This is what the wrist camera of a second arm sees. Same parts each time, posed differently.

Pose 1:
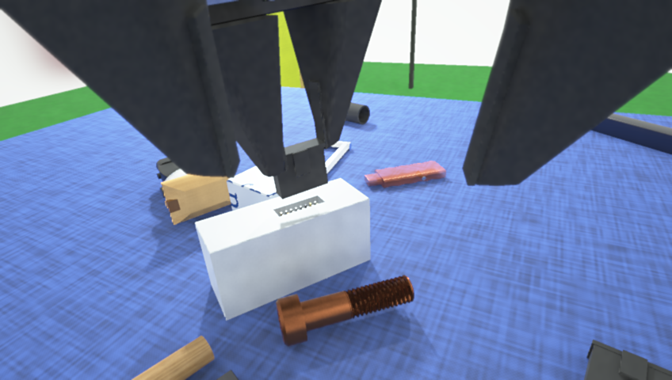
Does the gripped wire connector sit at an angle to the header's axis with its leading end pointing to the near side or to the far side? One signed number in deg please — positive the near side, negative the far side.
-1.6
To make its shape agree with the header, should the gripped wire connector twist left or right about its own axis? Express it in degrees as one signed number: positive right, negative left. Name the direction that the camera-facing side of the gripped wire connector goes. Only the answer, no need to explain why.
1.5
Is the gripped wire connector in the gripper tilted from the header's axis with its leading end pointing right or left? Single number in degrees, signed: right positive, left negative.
3.3
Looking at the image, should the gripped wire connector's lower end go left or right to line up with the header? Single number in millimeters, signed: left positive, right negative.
2.3
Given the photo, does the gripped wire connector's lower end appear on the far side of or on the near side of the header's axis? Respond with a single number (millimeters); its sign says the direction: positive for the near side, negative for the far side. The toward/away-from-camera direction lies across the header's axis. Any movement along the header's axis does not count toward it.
-1.1
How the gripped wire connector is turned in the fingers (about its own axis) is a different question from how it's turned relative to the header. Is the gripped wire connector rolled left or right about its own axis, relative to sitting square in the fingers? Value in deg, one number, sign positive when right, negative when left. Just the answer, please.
-19.3
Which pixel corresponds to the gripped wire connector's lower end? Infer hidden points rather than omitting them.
(302, 188)

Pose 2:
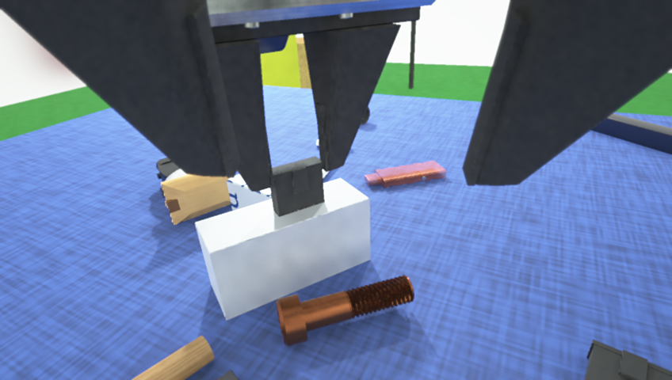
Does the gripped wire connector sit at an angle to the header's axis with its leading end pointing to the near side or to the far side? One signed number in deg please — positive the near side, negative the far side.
0.0
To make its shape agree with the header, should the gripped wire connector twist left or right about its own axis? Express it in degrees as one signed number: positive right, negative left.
0.0
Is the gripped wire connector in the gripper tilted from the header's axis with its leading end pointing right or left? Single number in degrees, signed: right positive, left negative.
0.0
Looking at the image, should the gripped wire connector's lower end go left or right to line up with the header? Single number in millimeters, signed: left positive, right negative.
0.0
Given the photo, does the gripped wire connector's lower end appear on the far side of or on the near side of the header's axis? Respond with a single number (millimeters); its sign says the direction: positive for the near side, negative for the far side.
0.0
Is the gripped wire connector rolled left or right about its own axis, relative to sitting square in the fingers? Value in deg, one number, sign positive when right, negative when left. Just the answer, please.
0.0
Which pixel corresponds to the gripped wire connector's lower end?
(299, 205)

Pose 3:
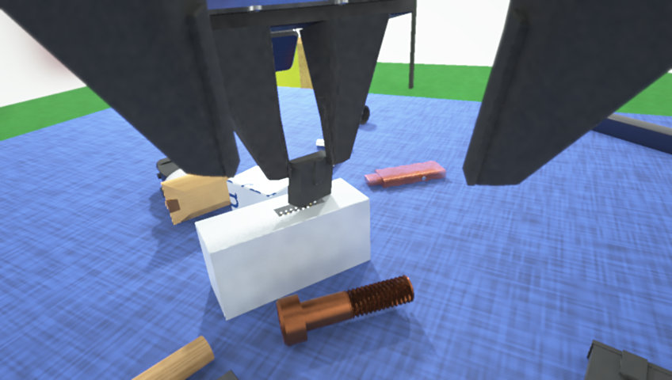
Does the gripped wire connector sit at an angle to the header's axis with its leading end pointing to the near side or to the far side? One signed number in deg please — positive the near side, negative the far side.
5.1
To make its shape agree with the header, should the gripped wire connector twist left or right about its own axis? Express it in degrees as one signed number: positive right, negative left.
-23.9
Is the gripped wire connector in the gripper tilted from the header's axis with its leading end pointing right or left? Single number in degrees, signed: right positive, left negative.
-7.0
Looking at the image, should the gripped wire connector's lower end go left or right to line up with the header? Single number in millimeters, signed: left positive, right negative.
5.4
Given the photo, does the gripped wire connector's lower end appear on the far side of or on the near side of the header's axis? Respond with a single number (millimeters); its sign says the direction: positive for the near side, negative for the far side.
-2.0
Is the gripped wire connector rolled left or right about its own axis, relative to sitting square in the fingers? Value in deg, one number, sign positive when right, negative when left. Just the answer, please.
24.0
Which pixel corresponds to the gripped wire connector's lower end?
(310, 198)

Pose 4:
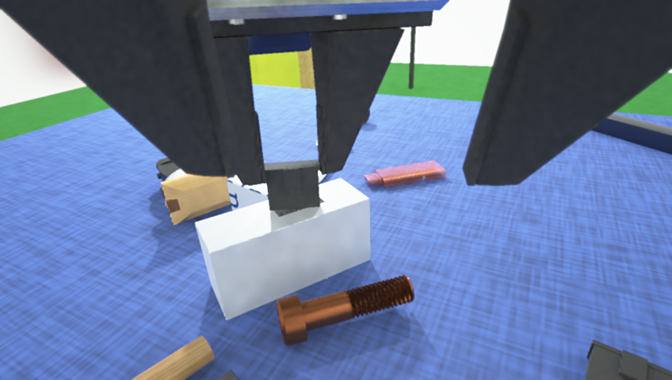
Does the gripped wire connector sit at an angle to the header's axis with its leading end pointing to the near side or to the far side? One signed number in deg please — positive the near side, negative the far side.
0.7
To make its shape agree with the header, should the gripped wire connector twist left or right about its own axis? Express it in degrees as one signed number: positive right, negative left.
23.3
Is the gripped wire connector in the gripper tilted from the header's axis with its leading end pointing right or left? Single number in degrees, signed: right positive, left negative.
-1.7
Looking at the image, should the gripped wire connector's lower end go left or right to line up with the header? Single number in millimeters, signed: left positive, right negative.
-2.0
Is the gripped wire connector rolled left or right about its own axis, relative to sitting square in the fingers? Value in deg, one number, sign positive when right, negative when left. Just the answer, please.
-11.5
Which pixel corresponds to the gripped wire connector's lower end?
(294, 205)

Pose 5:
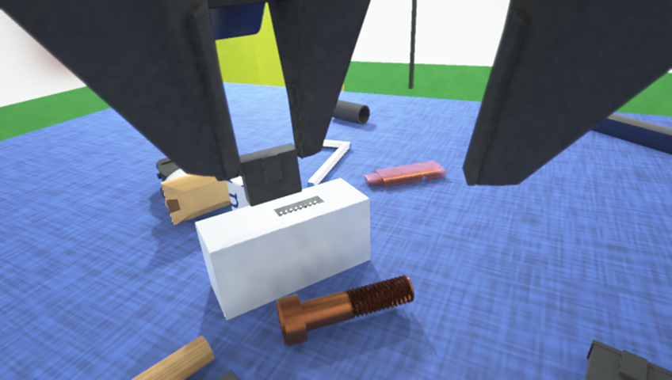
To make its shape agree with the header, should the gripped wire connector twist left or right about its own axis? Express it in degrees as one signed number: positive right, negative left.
3.5
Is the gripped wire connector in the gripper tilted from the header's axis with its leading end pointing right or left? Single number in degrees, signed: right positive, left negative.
1.8
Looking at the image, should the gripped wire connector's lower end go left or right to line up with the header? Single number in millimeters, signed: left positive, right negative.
-10.3
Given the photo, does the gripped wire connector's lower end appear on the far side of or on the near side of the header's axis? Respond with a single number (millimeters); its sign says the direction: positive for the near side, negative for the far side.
7.7
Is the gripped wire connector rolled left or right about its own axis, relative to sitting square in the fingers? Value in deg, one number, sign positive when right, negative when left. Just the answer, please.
-3.5
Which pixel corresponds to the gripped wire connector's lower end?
(274, 196)
